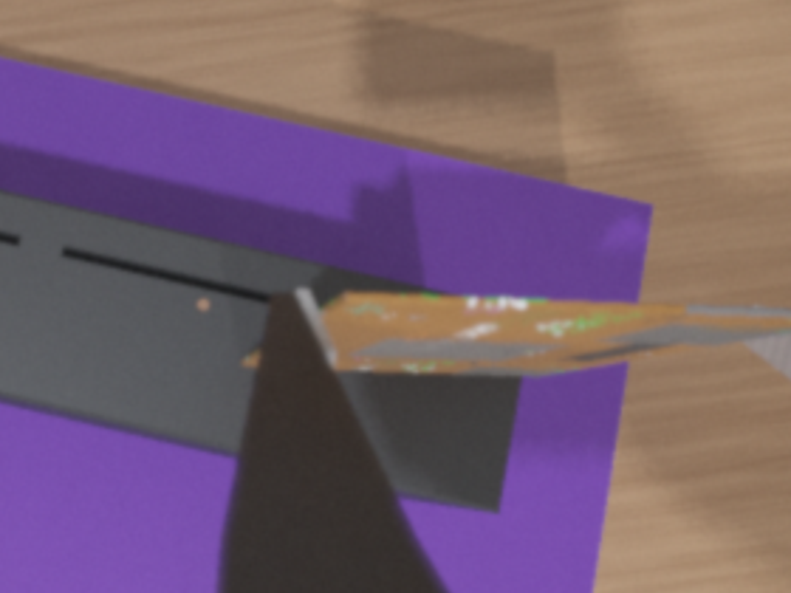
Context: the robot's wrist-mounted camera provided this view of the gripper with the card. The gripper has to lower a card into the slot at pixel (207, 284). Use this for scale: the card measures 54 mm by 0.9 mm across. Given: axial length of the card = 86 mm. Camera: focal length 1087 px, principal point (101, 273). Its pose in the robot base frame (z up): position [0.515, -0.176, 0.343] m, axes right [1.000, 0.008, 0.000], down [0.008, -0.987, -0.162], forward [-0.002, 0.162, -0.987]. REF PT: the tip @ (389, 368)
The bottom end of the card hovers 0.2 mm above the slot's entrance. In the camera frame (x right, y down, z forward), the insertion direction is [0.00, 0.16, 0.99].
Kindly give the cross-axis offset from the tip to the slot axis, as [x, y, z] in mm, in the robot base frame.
[-32.9, 15.2, 0.0]
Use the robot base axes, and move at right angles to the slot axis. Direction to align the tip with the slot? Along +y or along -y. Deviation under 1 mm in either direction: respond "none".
+y
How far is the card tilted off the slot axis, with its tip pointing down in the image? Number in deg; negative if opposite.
0.0
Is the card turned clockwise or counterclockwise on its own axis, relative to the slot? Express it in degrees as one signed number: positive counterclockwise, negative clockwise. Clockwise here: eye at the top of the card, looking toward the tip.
11.2
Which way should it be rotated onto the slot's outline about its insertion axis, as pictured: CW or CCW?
CW
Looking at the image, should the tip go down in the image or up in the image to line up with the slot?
up
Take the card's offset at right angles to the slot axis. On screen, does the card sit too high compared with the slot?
No
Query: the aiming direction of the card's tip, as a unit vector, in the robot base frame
[0.00, 0.00, -1.00]
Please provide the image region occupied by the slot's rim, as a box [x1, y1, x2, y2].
[62, 245, 354, 323]
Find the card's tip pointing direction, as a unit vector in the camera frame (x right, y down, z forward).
[0.00, 0.16, 0.99]
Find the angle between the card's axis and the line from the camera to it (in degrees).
15.4°
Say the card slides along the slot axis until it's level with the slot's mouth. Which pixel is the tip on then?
(389, 368)
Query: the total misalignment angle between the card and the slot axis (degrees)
0.0°
